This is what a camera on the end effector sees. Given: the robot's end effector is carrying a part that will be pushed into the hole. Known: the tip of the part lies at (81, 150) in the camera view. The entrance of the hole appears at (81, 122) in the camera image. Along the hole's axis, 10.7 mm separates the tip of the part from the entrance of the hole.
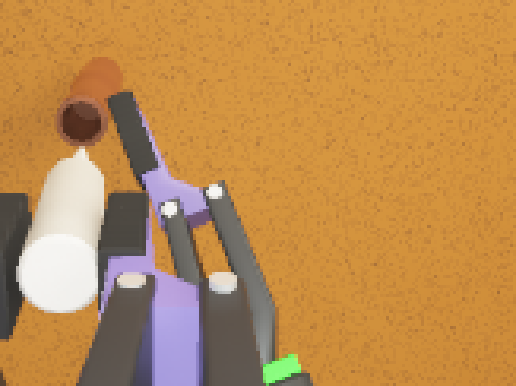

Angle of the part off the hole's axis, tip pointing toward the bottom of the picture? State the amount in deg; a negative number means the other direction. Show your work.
Tip at (81, 150)
50 mm back along its center line: (75, 187)
If it were straight, that would be at (68, 185)
The difference has a component of 1.6 px toward the bottom of the picture
At about 3.57 px/mm, that's 1.6 / 3.57 = 0.4 mm
Its back end leans asin(0.4 / 50) = 0° that way
So: 0
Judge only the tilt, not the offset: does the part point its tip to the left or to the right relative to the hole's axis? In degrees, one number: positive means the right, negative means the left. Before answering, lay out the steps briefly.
Tip at (81, 150)
50 mm back along its center line: (75, 187)
If it were straight, that would be at (68, 185)
The difference has a component of 7.3 px to the right
At about 3.7 px/mm, that's 7.3 / 3.7 = 2.0 mm
Its back end leans asin(2.0 / 50) = 2° that way, so its tip points to the left
So: -2
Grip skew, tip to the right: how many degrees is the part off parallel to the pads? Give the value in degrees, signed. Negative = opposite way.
-4
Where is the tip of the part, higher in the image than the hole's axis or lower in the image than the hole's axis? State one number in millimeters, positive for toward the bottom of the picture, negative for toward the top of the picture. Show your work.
Tip at (81, 150), hole at (81, 122)
Gap along the axis ≈ 10.7 mm
Pushed straight in, it lands at (84, 144)
Its miss has a component of 22.5 px toward the bottom of the picture
Scale that way ≈ 2.87 px/mm
Offset = 22.5 / 2.87 = 7.8 mm
So: 7.8
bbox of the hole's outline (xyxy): [61, 101, 101, 141]
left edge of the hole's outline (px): (61, 122)
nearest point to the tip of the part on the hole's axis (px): (79, 127)
